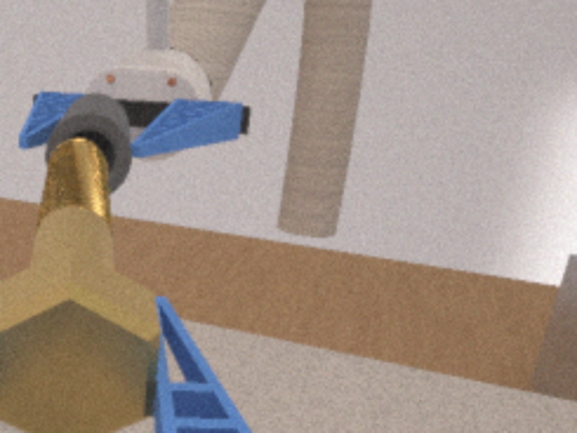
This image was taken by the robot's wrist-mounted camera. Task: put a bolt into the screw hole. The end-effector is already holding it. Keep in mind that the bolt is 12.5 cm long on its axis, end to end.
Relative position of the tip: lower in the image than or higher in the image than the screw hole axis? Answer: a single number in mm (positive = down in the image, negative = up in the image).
-3.0

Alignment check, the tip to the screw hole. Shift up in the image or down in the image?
down

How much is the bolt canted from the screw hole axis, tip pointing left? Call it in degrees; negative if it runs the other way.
+2

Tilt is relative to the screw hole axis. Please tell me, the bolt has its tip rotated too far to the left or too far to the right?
Too far to the left.

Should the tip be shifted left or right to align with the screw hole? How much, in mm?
right, 2.2 mm

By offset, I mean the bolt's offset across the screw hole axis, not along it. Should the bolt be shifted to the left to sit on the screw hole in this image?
No

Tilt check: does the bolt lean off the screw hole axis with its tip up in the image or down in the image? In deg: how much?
up, 6 degrees

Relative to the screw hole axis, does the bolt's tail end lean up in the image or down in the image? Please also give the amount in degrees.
down, 6 degrees
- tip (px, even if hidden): (77, 167)
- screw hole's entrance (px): (88, 157)
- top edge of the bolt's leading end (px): (77, 139)
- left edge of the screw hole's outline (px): (61, 157)
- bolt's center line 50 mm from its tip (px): (74, 222)
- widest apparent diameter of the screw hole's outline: 54 px
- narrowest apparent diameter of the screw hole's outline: 53 px
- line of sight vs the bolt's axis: 17 degrees

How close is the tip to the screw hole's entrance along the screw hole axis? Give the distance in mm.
Unclear when looking along the axis: about 32 to 60 mm. A look from the side would help.
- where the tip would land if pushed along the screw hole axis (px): (82, 149)
